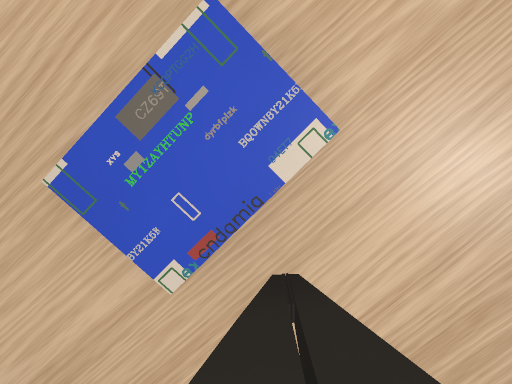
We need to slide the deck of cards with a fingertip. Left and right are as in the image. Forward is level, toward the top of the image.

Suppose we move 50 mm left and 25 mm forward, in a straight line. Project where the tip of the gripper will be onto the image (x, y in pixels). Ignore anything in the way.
[152, 217]

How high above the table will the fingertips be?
12 mm

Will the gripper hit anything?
Yes

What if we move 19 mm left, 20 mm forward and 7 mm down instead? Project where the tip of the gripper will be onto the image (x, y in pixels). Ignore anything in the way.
[237, 227]

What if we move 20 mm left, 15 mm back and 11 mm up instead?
[231, 331]
